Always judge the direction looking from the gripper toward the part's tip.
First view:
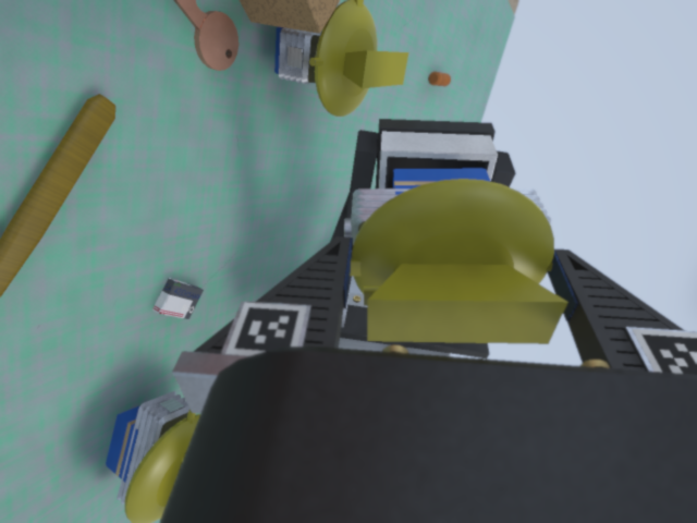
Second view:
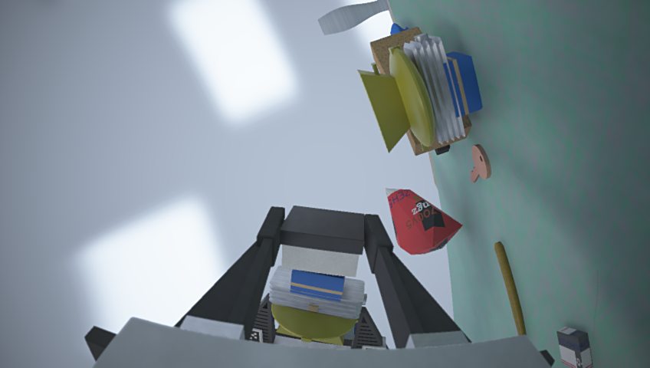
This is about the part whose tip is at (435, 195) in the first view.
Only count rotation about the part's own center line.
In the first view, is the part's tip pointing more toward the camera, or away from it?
Away
